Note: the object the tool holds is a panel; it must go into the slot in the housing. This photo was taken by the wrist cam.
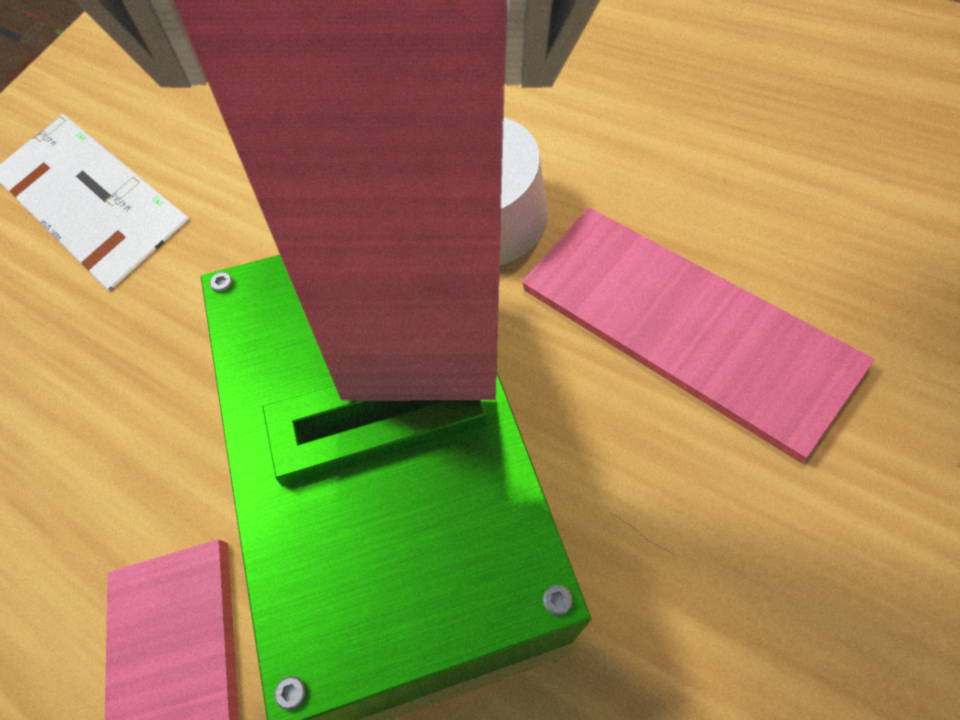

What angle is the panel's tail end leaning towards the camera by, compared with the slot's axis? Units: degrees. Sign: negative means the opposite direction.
-0.5
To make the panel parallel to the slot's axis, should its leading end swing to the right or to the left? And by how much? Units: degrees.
0.8° right
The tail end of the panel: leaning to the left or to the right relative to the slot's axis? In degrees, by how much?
0.8° right
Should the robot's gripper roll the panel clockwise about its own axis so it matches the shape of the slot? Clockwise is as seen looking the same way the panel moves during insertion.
No
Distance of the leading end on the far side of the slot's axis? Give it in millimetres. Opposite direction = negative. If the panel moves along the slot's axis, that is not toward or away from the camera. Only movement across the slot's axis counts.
0.7
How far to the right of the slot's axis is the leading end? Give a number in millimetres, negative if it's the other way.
11.2
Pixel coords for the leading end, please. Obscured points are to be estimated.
(419, 390)
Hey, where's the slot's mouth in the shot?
(373, 409)
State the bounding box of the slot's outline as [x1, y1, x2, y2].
[293, 376, 451, 444]
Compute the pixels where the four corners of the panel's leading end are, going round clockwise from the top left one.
(343, 380), (495, 379), (496, 400), (341, 400)
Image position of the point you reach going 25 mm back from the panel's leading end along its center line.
(408, 332)
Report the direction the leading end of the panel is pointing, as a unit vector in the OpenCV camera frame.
[0.01, 0.50, 0.87]
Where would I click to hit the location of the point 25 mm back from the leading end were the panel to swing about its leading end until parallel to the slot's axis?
(406, 333)
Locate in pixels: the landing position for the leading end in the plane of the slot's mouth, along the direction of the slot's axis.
(419, 393)
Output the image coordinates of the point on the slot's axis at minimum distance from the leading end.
(372, 406)
